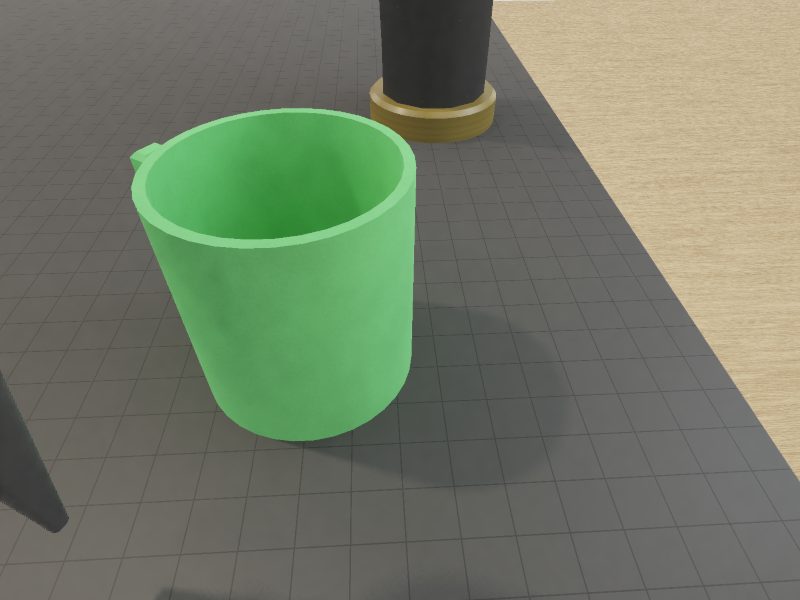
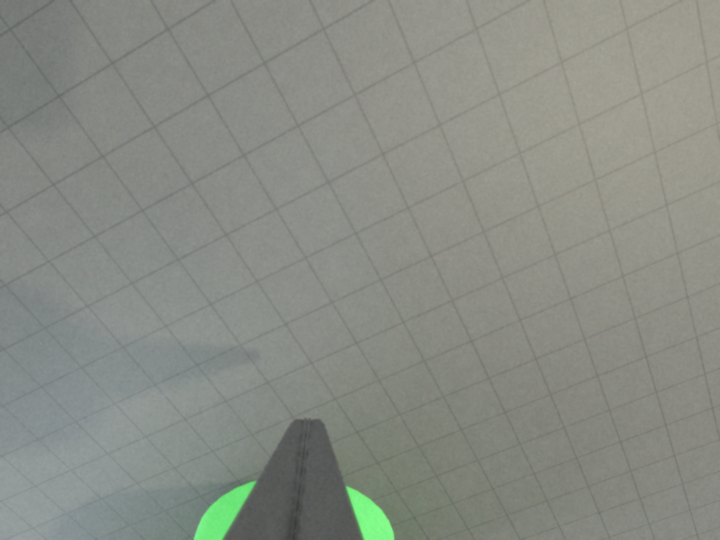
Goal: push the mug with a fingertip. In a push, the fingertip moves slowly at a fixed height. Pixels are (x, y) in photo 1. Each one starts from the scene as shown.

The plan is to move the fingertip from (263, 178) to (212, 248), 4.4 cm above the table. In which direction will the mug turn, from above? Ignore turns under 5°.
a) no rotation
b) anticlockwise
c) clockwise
b

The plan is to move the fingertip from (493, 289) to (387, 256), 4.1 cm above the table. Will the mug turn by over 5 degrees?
Yes.

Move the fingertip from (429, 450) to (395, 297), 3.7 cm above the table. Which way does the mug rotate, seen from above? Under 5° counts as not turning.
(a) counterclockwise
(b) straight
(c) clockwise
a

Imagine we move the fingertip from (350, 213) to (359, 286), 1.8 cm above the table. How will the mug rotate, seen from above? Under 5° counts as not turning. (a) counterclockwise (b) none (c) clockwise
c

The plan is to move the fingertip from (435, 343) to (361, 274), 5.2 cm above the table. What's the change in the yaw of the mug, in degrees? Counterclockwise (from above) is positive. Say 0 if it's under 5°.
9

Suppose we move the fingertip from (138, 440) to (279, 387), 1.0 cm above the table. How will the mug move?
It slides, and turns counterclockwise by about 25° (seen from above).

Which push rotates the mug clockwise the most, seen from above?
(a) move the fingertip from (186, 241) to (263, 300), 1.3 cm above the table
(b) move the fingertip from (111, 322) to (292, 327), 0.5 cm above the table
(b)
